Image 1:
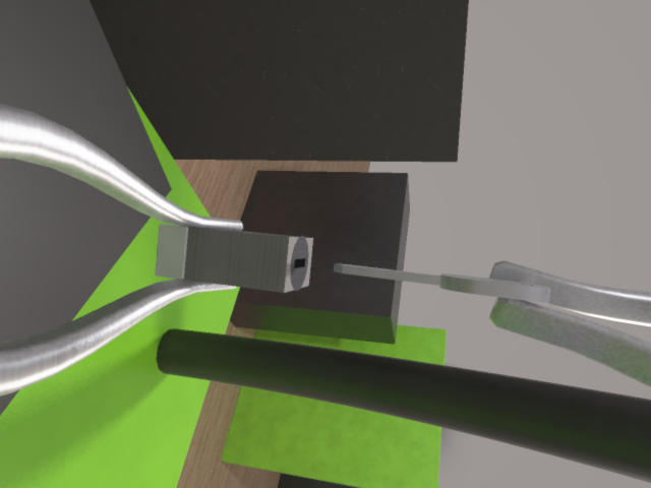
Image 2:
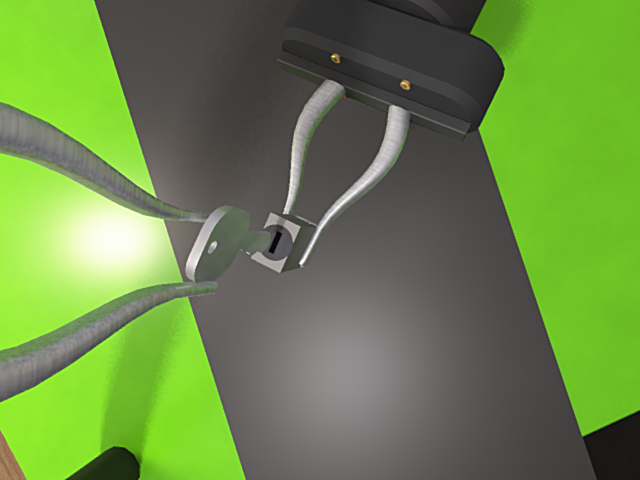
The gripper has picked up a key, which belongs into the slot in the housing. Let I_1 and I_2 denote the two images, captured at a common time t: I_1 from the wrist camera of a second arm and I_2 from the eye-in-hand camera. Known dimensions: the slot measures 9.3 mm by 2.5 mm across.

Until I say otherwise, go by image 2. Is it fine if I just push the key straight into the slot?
Yes. It's lined up and straight, so slide it straight in.
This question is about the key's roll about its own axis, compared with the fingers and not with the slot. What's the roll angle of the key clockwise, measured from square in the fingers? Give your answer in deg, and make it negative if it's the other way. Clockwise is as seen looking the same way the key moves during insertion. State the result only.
22
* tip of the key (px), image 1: (335, 267)
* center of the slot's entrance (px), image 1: (299, 263)
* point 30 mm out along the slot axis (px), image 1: (412, 276)
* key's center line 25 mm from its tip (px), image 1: (431, 279)
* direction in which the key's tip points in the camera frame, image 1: [-0.96, -0.10, 0.27]
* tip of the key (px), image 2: (266, 242)
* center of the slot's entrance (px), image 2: (275, 242)
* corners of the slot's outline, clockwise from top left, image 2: (277, 230), (282, 233), (273, 254), (268, 251)
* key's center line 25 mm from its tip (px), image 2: (239, 243)
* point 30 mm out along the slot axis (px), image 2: (245, 244)
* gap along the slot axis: 9.8 mm
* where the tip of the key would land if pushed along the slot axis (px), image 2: (275, 242)
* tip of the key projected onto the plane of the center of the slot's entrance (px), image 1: (299, 263)
